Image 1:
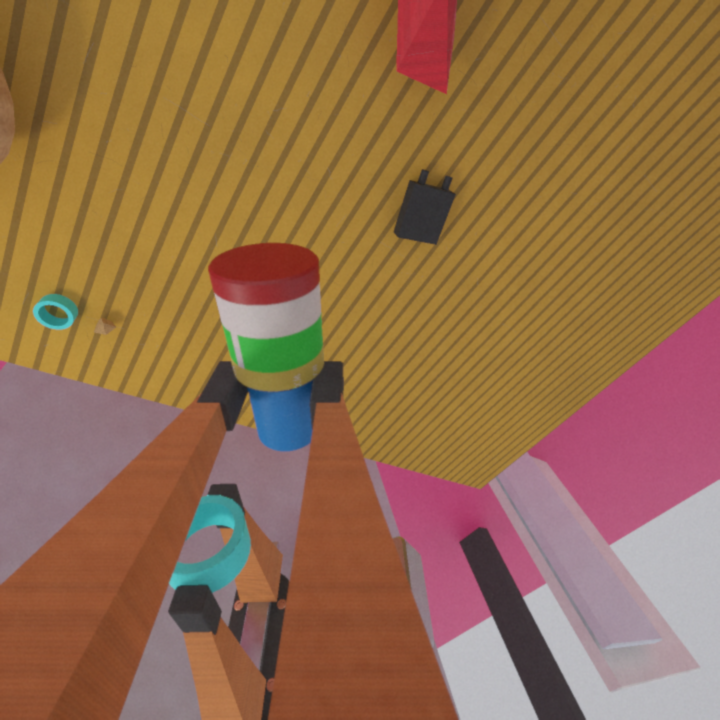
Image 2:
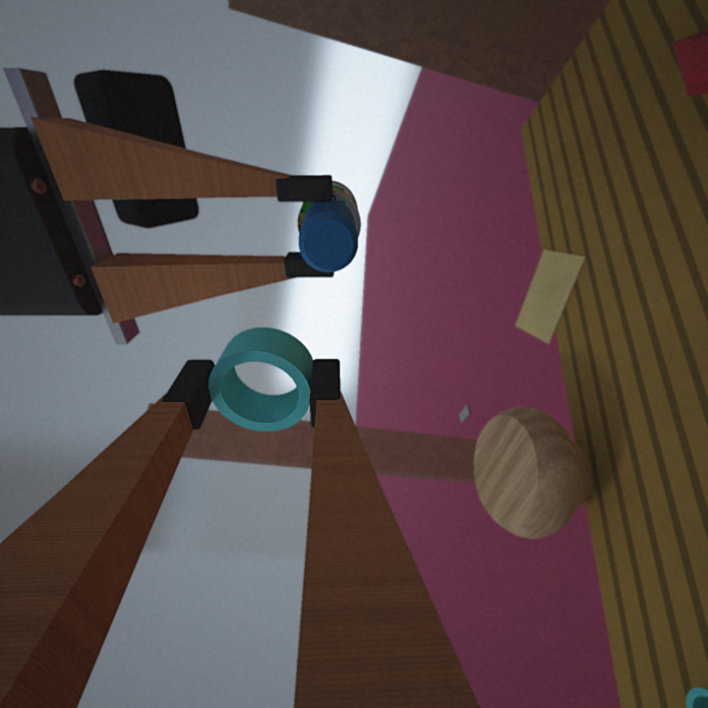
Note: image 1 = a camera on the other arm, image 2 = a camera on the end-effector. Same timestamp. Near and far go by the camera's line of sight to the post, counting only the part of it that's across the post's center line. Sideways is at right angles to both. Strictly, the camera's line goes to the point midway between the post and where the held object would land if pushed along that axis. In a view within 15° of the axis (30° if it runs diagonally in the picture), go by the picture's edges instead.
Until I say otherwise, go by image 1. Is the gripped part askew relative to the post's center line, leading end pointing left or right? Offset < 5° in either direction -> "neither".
neither
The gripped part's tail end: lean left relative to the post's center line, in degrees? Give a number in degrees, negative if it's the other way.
1
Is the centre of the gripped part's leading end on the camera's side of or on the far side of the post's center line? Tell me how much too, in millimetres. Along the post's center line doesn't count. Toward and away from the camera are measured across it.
camera's side, 4.4 mm
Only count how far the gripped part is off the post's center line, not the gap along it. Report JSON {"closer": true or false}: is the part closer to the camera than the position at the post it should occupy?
{"closer": true}
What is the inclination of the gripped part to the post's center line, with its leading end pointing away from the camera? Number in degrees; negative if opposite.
2
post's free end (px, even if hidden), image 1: (290, 431)
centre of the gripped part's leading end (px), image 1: (200, 531)
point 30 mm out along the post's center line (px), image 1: (298, 485)
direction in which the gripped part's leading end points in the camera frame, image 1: [0.00, -0.83, -0.56]
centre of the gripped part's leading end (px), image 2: (269, 367)
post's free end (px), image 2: (328, 244)
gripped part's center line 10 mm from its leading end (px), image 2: (262, 386)
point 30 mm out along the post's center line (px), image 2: (326, 275)
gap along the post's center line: 27.7 mm
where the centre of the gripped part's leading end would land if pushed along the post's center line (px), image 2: (280, 326)
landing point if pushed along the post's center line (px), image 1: (177, 480)
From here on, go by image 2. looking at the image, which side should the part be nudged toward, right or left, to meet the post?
right
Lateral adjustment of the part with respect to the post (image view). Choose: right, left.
Right
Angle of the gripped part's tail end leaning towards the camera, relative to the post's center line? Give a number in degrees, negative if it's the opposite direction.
-1
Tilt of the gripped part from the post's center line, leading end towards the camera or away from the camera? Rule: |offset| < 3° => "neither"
neither
